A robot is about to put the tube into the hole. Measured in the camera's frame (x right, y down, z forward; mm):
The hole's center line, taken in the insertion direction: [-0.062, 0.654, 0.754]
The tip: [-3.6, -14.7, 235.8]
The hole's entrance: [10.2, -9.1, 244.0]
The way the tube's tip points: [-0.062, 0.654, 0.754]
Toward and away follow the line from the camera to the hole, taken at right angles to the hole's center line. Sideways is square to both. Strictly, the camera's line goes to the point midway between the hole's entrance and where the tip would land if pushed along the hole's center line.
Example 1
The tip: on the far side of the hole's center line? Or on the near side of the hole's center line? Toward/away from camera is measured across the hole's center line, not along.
near side
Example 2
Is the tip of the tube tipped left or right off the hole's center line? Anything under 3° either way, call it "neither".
neither
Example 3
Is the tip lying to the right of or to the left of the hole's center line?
left
